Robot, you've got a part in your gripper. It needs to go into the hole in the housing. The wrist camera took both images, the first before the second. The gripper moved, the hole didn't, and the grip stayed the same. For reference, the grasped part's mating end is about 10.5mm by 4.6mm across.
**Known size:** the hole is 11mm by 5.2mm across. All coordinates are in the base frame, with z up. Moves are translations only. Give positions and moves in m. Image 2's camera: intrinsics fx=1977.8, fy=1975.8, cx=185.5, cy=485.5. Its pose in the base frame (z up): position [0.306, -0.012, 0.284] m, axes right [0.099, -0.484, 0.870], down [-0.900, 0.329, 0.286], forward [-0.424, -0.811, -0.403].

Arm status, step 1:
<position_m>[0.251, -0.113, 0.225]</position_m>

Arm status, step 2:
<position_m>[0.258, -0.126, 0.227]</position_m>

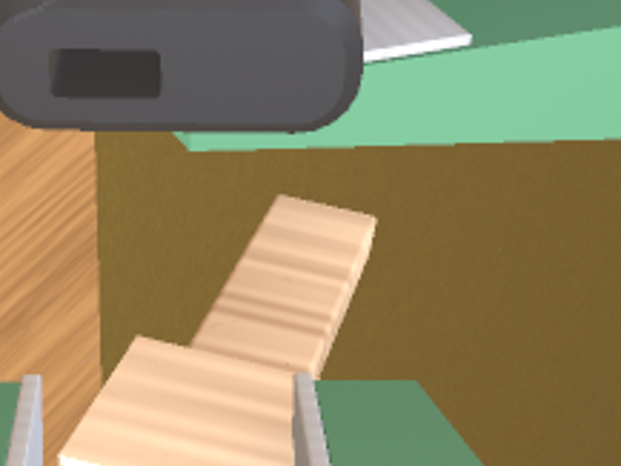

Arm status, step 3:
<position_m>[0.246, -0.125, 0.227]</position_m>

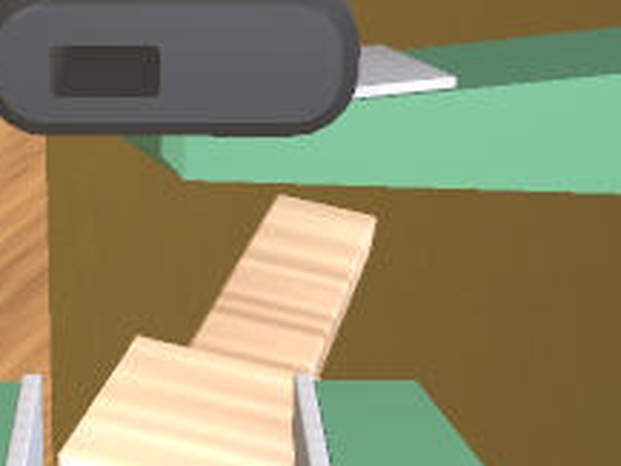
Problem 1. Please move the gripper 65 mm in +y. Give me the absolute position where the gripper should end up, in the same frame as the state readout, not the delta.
[0.246, -0.060, 0.227]

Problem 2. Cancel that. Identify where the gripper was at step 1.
[0.251, -0.113, 0.225]
